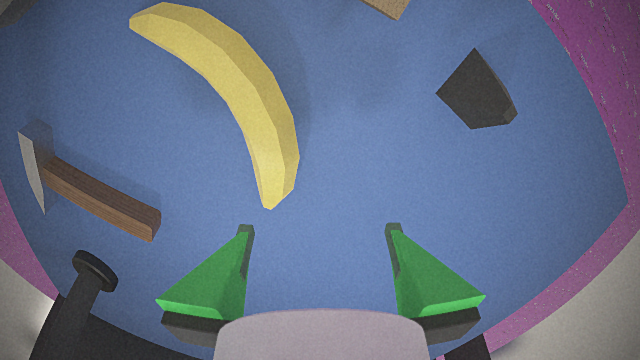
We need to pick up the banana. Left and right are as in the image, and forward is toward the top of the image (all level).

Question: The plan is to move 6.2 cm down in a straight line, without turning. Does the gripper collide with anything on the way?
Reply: Yes
